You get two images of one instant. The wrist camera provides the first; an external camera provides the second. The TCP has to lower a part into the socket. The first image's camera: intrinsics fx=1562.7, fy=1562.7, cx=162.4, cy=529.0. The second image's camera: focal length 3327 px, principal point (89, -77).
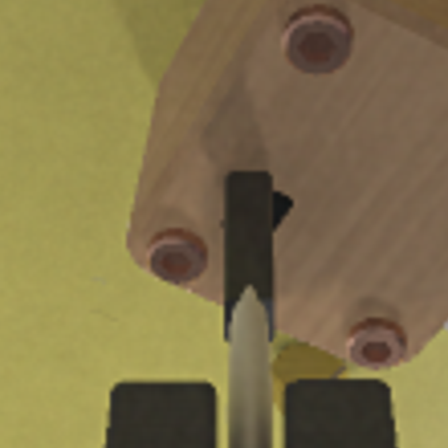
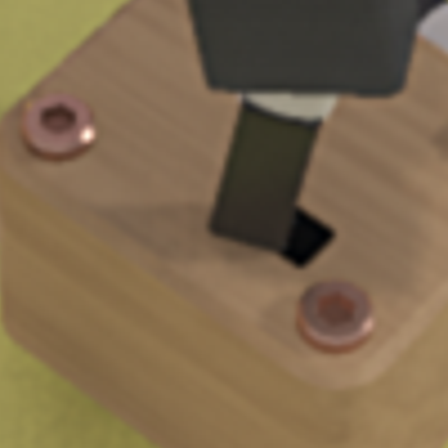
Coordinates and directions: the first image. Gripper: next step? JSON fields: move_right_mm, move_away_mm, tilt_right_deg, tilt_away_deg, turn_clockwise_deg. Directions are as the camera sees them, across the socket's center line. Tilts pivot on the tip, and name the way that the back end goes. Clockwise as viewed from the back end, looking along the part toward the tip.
{"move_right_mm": 1.1, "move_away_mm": 3.0, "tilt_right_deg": -6, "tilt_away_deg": -7, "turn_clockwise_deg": 27}
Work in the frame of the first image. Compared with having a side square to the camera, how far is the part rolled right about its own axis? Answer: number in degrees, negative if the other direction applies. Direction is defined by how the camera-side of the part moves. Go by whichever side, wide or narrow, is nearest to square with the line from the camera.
0
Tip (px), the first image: (248, 194)
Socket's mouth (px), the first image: (257, 214)
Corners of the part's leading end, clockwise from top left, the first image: (224, 170), (272, 169), (271, 216), (225, 217)
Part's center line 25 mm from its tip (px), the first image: (249, 401)
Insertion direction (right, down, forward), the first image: [0.13, -0.78, 0.61]
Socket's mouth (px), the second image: (287, 229)
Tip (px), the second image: (249, 225)
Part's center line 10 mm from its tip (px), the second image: (271, 146)
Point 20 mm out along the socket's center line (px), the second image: (297, 80)
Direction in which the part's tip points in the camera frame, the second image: [-0.14, 0.69, 0.71]
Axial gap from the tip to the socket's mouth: 0.7 mm
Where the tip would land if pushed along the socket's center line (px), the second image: (248, 230)
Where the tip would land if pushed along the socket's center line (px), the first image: (249, 189)
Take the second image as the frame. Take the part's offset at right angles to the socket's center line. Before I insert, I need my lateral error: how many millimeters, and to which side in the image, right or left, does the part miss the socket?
3.2 mm, left
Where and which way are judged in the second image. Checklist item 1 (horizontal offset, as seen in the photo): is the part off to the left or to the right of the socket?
Left
